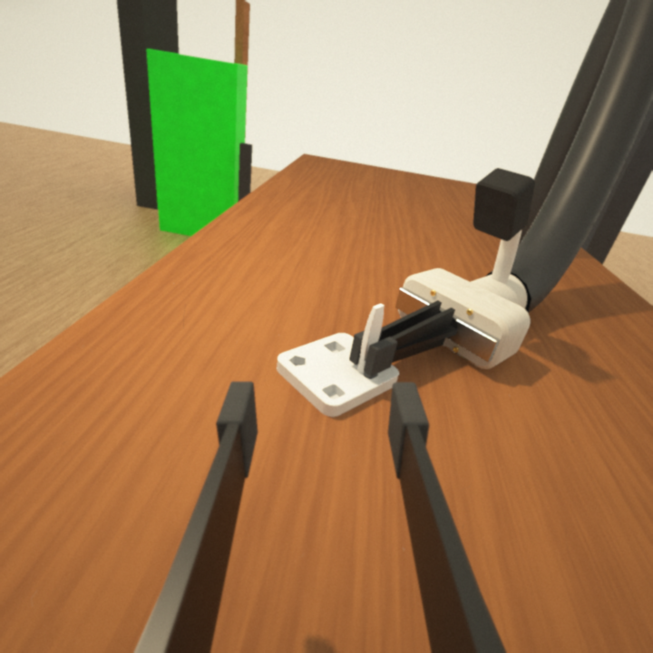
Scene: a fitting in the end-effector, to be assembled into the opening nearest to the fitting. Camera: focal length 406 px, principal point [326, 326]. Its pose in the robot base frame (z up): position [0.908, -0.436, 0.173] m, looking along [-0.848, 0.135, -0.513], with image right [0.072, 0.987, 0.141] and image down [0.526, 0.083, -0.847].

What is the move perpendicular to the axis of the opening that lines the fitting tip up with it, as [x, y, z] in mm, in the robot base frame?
[3.3, 4.5, 0.0]
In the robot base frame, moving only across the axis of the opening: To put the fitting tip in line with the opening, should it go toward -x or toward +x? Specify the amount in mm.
3.3 mm +x
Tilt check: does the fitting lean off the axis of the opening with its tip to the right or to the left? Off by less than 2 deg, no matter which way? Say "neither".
neither
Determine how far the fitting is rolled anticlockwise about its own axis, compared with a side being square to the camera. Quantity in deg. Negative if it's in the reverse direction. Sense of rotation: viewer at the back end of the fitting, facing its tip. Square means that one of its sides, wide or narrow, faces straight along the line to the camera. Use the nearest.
-33
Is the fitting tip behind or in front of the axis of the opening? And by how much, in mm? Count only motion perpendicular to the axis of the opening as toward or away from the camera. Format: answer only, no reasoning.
1.8 mm behind
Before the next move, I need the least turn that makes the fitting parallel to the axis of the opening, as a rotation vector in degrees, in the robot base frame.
[0, 0, 0]
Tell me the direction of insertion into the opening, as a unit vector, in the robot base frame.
[0.00, 0.00, -1.00]
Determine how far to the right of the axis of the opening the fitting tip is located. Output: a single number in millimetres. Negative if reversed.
-5.3
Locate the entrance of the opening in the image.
[370, 374]
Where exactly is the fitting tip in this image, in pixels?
[363, 369]
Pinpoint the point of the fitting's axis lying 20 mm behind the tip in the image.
[369, 344]
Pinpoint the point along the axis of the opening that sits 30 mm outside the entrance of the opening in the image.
[379, 337]
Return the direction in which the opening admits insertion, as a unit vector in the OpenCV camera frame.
[-0.14, 0.85, 0.51]
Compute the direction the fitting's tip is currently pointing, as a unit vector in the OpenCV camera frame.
[-0.14, 0.85, 0.51]
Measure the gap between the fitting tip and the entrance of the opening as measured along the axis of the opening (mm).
1.6
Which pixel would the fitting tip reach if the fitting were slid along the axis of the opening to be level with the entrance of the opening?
[363, 370]
